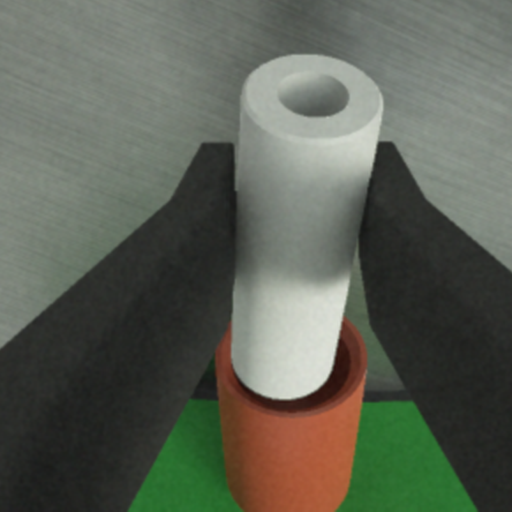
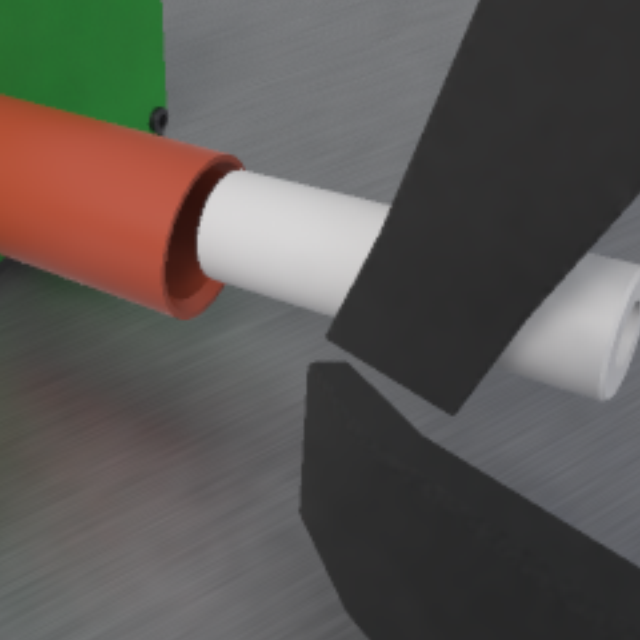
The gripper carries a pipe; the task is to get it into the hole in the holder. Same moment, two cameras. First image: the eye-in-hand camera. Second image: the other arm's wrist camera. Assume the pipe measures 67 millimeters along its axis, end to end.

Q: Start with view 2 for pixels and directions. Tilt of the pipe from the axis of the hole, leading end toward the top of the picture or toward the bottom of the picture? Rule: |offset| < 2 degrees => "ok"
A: ok
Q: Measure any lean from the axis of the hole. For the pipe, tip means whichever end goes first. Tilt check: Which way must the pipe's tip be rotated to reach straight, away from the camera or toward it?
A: The tip must be rotated 5° toward the camera.
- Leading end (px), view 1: (282, 355)
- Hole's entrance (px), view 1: (291, 354)
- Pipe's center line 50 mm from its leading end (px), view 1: (302, 180)
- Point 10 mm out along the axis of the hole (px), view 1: (292, 324)
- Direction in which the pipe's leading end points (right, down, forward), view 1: [-0.11, 0.80, 0.59]
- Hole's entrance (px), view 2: (208, 238)
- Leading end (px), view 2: (229, 225)
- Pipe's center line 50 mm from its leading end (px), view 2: (506, 301)
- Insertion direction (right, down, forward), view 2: [-0.82, -0.28, 0.50]
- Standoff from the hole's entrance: 0.34 cm
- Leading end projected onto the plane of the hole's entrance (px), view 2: (213, 220)
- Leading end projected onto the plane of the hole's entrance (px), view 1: (282, 365)
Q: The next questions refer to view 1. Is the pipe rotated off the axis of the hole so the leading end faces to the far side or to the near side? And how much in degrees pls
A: Far side, 4 degrees
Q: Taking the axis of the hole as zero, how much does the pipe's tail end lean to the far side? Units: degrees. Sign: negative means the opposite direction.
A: -4
